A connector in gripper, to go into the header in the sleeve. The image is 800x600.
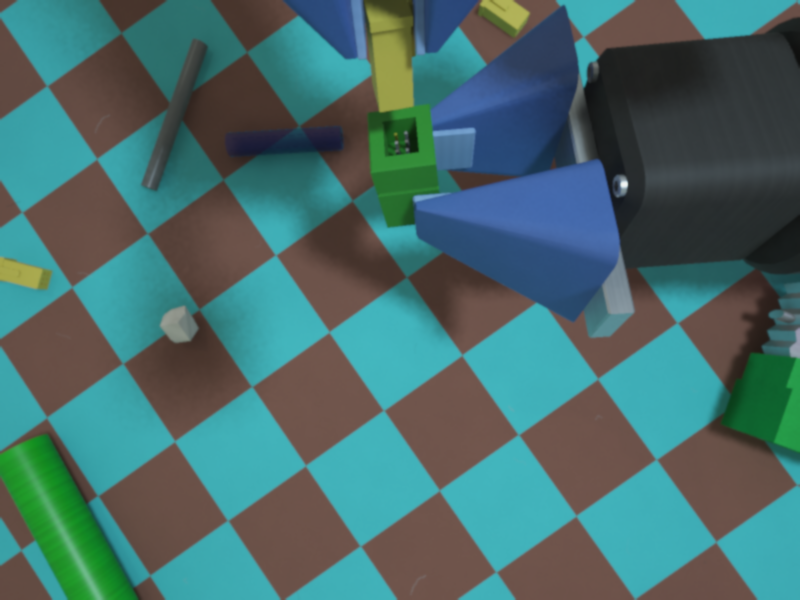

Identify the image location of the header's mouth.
(400, 136)
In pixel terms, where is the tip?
(392, 95)
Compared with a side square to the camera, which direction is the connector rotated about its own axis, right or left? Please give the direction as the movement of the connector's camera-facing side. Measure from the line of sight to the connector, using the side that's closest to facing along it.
right
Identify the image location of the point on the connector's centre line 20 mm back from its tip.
(386, 8)
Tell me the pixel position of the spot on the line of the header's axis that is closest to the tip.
(394, 103)
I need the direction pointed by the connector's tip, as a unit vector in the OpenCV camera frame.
[0.05, 0.50, 0.86]
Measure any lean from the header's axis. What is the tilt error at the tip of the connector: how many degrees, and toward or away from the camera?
8° toward the camera
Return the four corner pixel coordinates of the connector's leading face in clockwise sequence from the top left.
(372, 84), (404, 79), (413, 107), (379, 113)
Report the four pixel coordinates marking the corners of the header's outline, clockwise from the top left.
(382, 121), (415, 116), (419, 152), (384, 156)
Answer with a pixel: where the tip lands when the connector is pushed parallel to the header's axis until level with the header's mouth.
(399, 129)
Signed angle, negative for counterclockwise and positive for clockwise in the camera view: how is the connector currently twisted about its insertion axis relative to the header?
-8°
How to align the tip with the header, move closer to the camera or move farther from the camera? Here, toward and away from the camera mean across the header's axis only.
closer
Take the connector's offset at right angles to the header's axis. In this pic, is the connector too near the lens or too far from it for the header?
Too far
